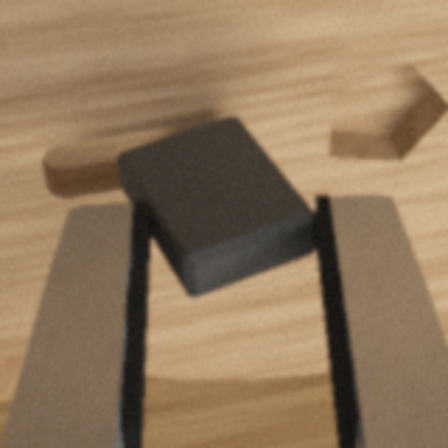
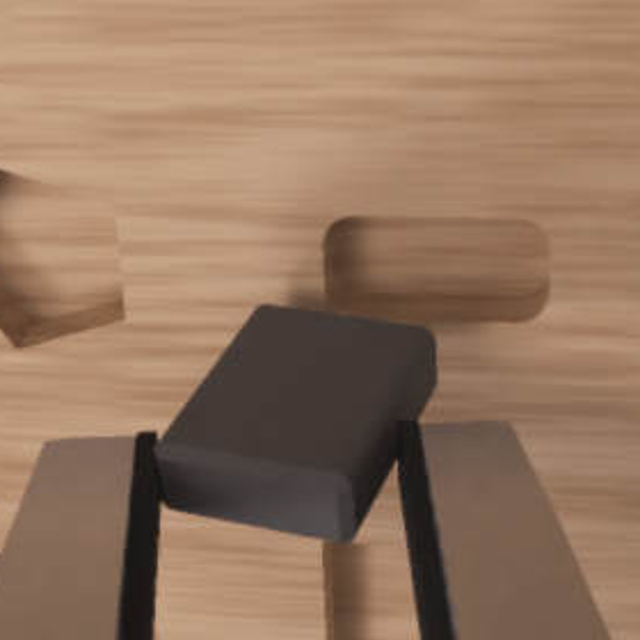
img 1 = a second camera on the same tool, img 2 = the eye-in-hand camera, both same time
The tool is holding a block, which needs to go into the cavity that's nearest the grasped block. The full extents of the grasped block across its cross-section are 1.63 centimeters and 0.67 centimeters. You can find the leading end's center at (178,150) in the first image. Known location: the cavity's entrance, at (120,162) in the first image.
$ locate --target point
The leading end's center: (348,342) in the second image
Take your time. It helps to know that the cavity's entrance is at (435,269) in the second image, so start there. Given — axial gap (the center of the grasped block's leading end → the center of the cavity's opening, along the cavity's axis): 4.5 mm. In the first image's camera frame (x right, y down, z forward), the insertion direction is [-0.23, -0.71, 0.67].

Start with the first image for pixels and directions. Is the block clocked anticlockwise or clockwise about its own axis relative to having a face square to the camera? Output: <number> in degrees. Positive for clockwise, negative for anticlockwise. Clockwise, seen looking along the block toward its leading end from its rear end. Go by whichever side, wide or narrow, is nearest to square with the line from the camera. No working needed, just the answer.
+22
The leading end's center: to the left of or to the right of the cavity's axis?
Right
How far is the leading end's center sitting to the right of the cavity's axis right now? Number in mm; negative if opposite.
+7.5
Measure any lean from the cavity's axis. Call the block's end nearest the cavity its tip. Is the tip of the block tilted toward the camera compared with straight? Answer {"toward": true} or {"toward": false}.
{"toward": false}
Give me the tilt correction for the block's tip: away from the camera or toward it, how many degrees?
Toward the camera, 6°
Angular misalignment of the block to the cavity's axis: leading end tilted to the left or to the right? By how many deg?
Left, 14°
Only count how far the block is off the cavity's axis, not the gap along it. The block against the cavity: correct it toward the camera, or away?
away
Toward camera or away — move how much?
4.4 mm away from the camera.
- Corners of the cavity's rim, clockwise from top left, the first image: (38,148), (192,122), (196,176), (49,201)
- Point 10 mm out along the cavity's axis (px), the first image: (131,219)
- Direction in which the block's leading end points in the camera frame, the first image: [-0.44, -0.57, 0.70]
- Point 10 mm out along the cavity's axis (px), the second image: (426,320)
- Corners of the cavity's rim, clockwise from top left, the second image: (321,215), (551,218), (548,323), (325,318)
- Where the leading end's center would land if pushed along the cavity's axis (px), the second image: (354,319)
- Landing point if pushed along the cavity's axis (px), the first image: (172,125)
